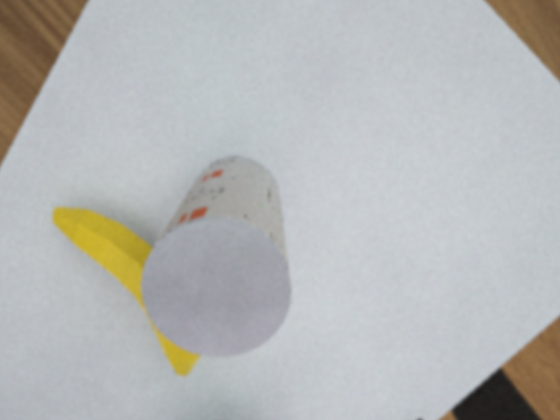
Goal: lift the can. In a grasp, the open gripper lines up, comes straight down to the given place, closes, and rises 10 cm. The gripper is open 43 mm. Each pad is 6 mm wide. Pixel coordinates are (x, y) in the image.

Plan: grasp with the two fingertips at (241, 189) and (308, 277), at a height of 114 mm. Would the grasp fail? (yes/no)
yes
